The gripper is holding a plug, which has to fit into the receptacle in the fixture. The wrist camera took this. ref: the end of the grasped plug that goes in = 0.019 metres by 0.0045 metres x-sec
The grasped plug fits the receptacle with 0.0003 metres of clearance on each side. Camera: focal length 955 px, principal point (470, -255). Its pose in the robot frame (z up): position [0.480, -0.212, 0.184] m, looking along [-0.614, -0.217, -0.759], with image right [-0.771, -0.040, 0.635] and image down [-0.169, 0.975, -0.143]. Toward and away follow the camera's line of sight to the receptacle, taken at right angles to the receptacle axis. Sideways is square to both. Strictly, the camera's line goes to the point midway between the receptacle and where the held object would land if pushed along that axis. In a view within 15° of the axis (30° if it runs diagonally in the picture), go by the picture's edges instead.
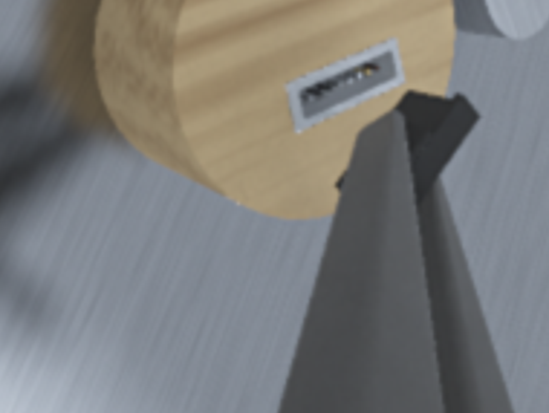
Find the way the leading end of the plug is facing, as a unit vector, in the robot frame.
[-0.03, 0.01, -1.00]
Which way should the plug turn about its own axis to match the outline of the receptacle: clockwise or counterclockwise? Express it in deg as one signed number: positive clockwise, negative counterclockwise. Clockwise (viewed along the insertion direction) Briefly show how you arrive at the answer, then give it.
Across its leading end, its midline runs from (340, 194) to (415, 97)
Matched to the receptacle, that would run from (328, 169) to (425, 120)
So it's rolled about 28° counterclockwise
Answer: 28
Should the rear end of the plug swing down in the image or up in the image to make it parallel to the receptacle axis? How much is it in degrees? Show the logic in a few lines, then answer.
Leading end at (379, 144)
10 mm back along its center line: (414, 154)
If it were straight, that would be at (416, 155)
The difference has a component of 0.3 px up in the image
At about 7.12 px/mm, that's 0.3 / 7.12 = 0.0 mm
Its rear end leans asin(0.0 / 10) = 0° that way
Answer: 0°
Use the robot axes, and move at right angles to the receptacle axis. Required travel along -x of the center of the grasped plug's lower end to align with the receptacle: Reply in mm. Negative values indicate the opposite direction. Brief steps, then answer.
Move down in the image ≈ -7.9 mm, along [0.26, 0.96, 0.00]
Move farther from the camera ≈ -0.8 mm, along [-0.96, 0.26, 0.00]
x: -7.9 × 0.26 + -0.8 × -0.96 = -1.3 mm
Answer: 1.3
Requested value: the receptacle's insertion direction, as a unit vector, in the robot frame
[0.00, 0.00, -1.00]
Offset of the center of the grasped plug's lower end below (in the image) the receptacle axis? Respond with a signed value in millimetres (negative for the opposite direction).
7.9
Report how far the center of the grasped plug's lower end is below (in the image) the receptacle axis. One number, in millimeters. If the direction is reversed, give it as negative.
7.9
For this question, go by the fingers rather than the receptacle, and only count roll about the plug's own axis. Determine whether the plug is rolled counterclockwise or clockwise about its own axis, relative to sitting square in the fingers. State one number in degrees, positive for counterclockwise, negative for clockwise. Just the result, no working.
0
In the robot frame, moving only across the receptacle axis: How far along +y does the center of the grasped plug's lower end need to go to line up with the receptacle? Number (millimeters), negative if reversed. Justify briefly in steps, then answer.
Move down in the image ≈ -7.9 mm, along [0.26, 0.96, 0.00]
Move farther from the camera ≈ -0.8 mm, along [-0.96, 0.26, 0.00]
y: -7.9 × 0.96 + -0.8 × 0.26 = -7.8 mm
Answer: -7.8
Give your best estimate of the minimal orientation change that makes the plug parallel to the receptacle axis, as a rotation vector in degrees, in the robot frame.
[-1, -2, 0]
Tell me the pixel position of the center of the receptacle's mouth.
(349, 83)
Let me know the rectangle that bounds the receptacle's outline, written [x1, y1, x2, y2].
[298, 49, 397, 120]
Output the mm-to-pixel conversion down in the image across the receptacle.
6.2
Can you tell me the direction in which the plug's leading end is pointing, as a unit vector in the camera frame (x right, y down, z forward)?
[-0.61, 0.16, 0.77]
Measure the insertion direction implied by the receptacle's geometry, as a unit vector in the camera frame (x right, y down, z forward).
[-0.64, 0.14, 0.76]
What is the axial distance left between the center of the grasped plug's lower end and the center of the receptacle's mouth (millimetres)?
11.7 mm
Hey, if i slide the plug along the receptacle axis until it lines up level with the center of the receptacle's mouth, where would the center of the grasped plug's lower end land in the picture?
(340, 132)
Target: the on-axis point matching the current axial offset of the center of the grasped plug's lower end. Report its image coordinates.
(388, 92)
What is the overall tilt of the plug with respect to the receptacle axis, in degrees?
2°
